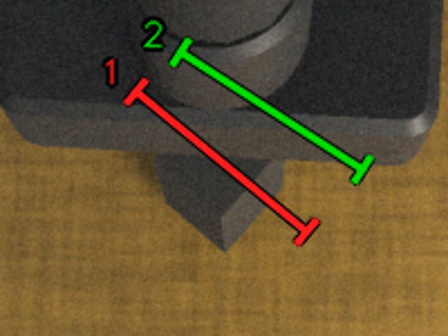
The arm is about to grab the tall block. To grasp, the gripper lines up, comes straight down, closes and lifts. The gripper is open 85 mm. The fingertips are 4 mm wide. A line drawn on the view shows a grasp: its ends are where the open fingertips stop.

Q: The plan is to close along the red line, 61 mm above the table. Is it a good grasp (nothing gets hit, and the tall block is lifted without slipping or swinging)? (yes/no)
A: yes
